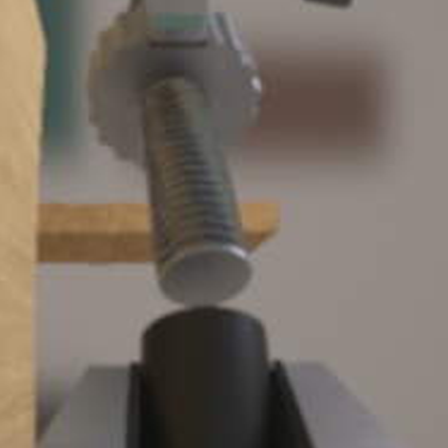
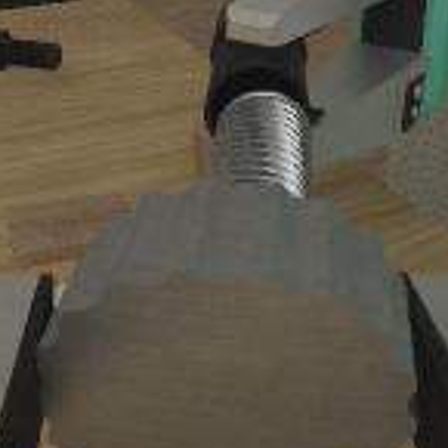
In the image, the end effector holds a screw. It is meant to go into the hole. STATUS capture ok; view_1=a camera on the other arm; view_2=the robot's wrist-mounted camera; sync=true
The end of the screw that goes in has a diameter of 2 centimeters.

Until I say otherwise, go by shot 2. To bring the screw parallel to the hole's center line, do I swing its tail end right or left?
Right
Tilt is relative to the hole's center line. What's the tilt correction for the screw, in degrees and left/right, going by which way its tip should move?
3° left
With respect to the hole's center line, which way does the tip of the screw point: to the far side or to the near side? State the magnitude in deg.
Near side, 4 degrees
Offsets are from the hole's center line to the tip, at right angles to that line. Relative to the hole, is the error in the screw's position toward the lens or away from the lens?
Toward the lens
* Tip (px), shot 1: (205, 280)
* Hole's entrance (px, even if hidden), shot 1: (203, 338)
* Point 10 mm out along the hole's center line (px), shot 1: (201, 295)
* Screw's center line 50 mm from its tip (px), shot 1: (179, 128)
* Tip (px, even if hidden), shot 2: (264, 131)
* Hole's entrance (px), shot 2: (257, 113)
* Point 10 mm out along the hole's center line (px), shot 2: (256, 130)
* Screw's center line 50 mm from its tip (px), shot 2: (243, 279)
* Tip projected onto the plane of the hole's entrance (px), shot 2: (264, 110)
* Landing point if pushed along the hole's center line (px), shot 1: (209, 334)
